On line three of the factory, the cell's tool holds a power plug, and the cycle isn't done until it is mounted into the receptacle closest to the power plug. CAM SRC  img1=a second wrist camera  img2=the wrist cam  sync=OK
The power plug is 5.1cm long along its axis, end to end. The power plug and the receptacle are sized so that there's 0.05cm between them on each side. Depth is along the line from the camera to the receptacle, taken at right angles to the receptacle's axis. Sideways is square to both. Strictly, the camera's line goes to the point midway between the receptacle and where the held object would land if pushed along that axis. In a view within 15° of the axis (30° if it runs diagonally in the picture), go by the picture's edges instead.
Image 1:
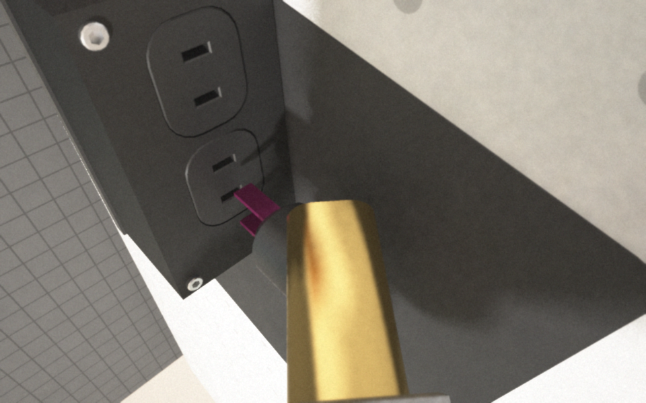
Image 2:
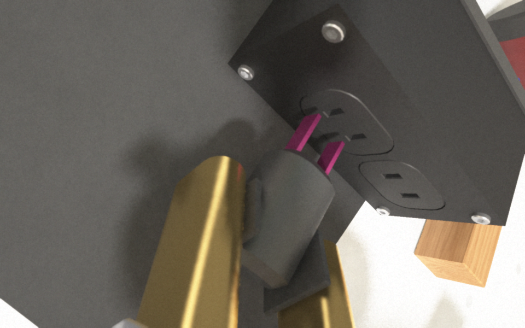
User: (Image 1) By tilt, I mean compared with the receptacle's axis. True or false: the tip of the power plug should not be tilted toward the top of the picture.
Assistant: True

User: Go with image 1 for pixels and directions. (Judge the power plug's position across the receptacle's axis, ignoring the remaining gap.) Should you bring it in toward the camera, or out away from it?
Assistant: In toward the camera

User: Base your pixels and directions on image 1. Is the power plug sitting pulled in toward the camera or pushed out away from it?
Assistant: Pushed out away from the camera, 6 mm.

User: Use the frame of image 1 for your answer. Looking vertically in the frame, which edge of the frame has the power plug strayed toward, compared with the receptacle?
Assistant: The bottom edge

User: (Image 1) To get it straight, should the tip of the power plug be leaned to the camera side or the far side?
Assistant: Lean it 2° to the far side.

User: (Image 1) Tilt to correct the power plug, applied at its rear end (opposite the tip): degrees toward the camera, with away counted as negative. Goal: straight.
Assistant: 2°
